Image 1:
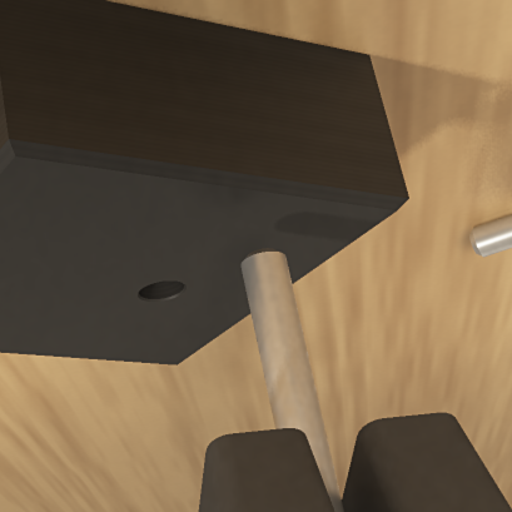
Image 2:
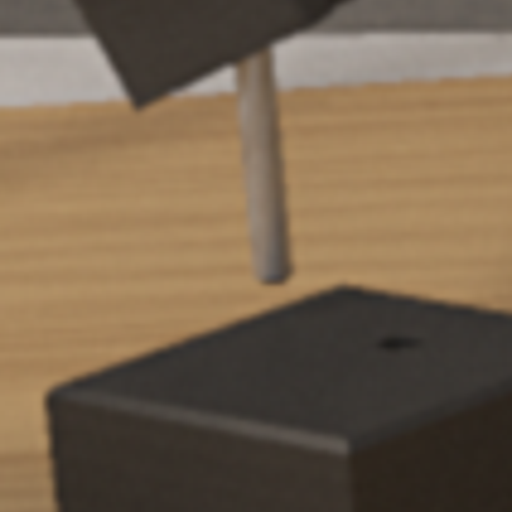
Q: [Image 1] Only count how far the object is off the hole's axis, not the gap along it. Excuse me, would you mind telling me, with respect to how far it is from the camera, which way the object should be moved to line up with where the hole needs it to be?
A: Farther from the camera
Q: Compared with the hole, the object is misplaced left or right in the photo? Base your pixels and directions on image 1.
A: Right
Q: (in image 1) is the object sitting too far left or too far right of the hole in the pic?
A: too far right
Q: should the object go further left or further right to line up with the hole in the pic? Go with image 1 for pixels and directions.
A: further left
